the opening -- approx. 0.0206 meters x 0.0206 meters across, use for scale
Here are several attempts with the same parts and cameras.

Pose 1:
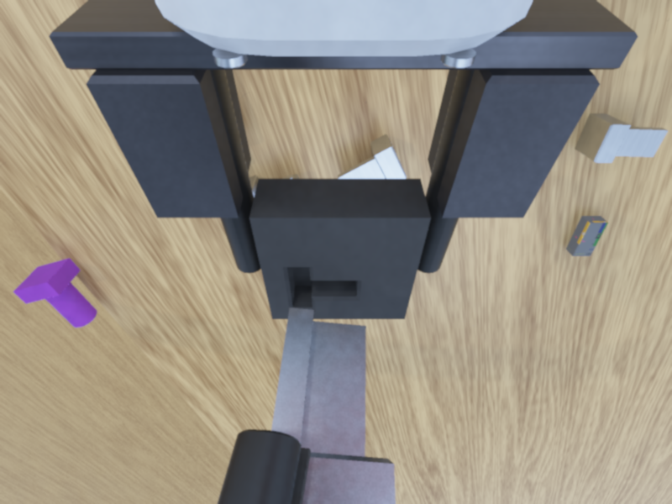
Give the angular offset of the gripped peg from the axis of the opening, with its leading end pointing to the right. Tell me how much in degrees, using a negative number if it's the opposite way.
3
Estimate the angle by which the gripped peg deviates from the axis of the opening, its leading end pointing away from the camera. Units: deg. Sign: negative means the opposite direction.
-5
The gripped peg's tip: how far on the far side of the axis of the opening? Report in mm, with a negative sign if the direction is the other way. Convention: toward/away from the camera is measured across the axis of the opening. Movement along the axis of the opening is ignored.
-2.2
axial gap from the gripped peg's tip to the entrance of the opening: 14.4 mm

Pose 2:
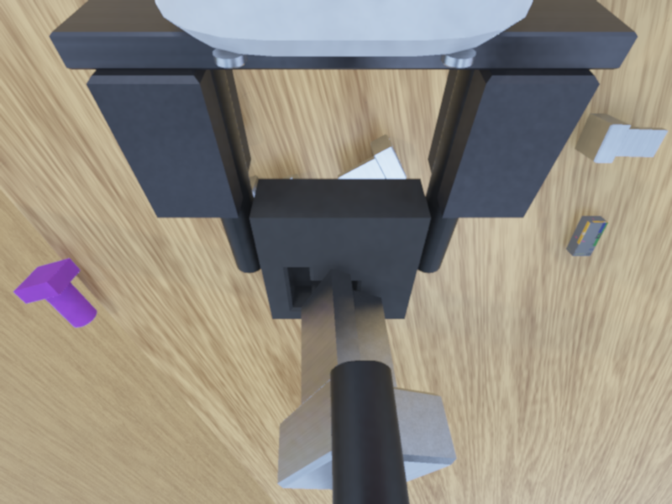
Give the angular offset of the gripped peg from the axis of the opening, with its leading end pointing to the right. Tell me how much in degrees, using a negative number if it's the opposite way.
-3
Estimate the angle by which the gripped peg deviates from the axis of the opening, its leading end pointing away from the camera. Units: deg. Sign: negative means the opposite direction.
0
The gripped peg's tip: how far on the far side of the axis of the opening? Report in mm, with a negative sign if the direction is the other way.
0.0
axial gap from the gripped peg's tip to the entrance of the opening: 2.3 mm

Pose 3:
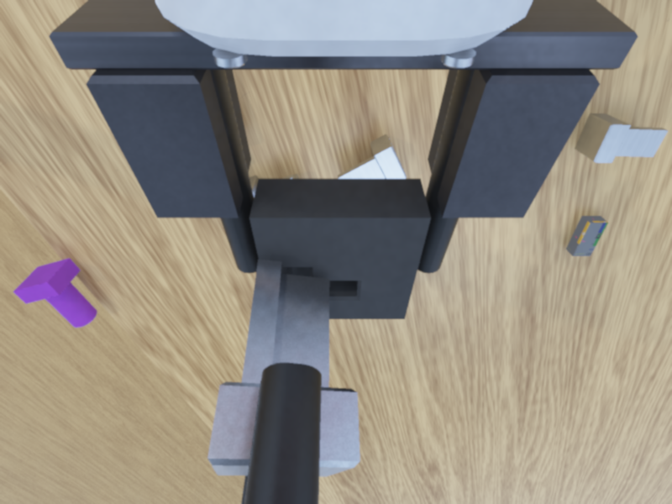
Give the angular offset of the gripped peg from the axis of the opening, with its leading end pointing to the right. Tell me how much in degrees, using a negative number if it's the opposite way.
-1
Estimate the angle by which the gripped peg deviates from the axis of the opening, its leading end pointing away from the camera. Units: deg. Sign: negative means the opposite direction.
-8
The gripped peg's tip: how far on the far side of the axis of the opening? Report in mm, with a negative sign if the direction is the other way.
-6.0
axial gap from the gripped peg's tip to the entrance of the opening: 1.8 mm

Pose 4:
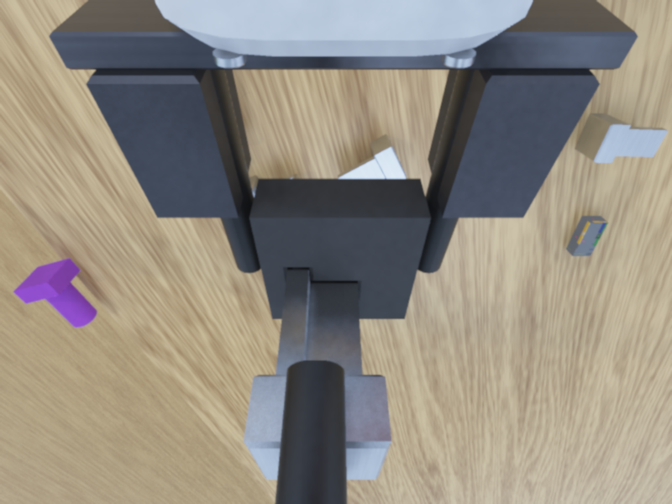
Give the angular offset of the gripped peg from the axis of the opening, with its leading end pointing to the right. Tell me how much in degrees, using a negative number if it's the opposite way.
0
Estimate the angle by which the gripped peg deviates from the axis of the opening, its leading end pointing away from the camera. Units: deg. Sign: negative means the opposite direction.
0
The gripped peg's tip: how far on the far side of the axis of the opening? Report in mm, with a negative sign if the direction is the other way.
0.0
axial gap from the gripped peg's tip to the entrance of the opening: 0.1 mm

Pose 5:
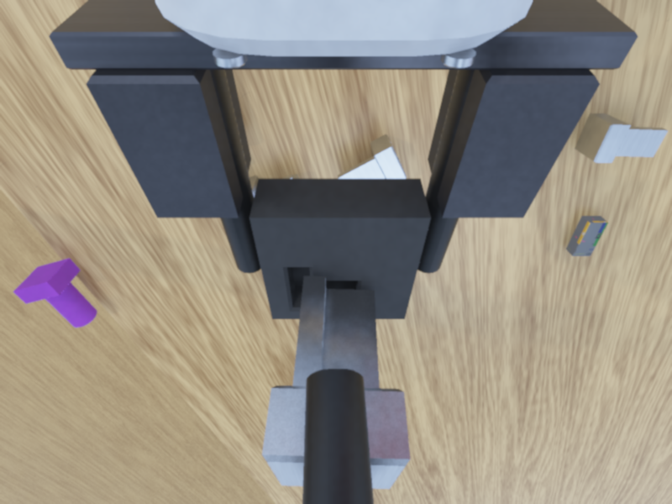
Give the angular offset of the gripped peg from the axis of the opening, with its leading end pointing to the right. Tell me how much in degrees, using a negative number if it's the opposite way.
2
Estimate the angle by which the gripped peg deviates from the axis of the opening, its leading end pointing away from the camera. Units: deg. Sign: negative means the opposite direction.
-2
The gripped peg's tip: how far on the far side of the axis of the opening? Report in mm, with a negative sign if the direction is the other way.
0.3
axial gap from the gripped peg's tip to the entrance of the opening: 1.9 mm

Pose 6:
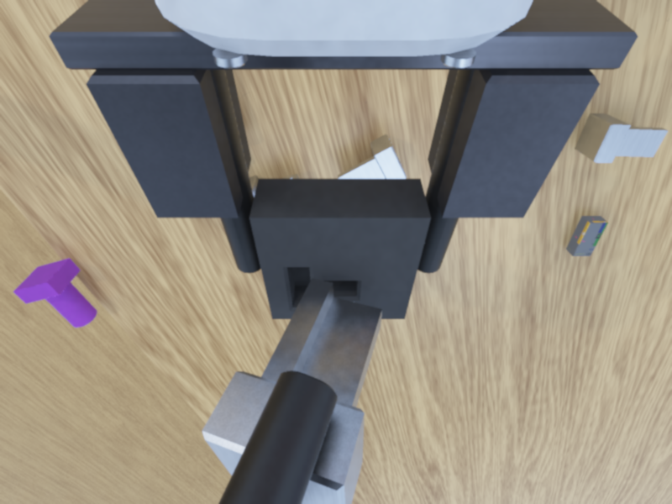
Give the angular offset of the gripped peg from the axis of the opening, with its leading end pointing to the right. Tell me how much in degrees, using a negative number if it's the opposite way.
19
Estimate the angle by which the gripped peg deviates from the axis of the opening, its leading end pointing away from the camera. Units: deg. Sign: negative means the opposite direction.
3
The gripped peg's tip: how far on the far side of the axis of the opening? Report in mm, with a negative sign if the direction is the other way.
-0.5
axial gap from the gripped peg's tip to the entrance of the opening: 6.9 mm

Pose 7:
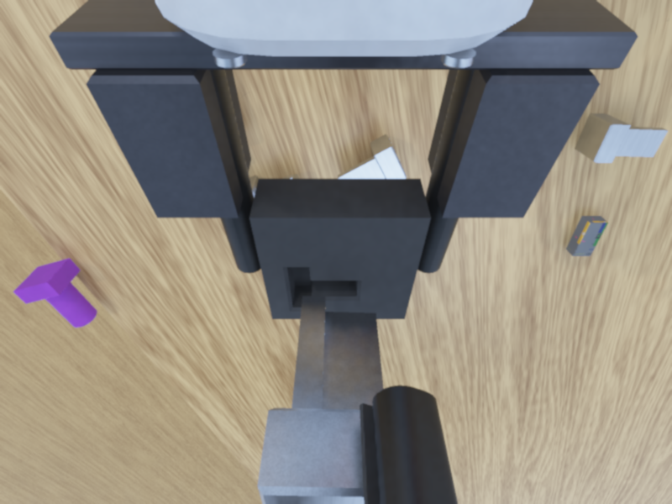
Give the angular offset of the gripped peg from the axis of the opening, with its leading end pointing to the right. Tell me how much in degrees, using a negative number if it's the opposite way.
0
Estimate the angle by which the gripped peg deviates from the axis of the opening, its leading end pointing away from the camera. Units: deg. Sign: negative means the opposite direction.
7
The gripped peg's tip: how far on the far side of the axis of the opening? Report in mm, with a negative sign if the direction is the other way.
-0.2
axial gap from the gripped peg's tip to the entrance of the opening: 10.7 mm

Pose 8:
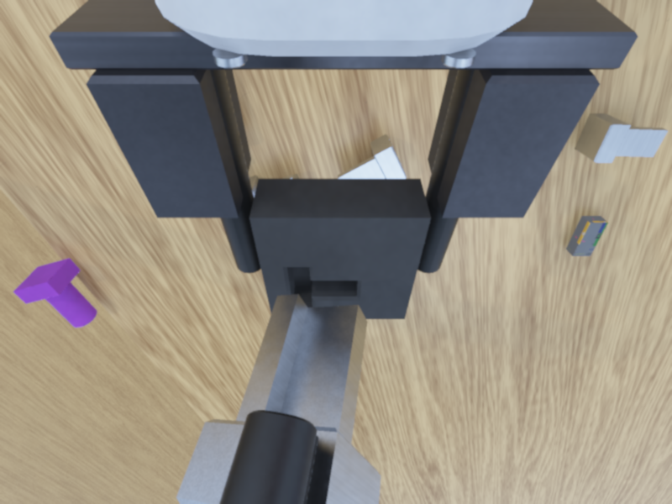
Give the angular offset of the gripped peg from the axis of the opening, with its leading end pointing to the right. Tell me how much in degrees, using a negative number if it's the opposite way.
10
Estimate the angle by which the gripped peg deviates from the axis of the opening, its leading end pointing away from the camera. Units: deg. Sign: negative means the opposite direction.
-2
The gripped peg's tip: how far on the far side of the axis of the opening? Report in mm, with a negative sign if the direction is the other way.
-6.5
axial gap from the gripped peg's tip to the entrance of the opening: 12.8 mm
